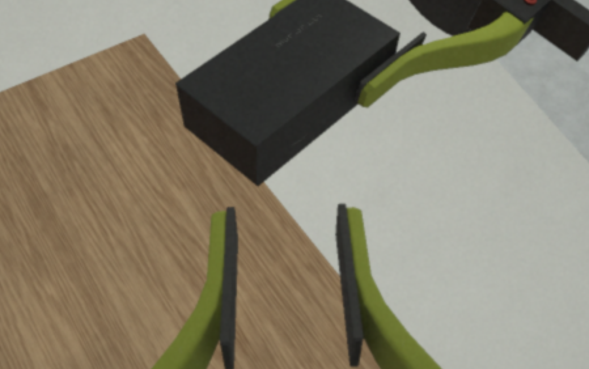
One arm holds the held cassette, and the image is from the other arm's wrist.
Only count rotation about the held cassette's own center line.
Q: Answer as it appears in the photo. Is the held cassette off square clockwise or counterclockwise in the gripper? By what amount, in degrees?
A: 7° counterclockwise

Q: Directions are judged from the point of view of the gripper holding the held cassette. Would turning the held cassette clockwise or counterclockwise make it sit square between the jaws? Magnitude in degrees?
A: 7° counterclockwise

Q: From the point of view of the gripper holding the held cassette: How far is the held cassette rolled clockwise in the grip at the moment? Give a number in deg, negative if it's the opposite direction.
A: 7

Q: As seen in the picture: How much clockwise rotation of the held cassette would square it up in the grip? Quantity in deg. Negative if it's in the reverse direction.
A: 7
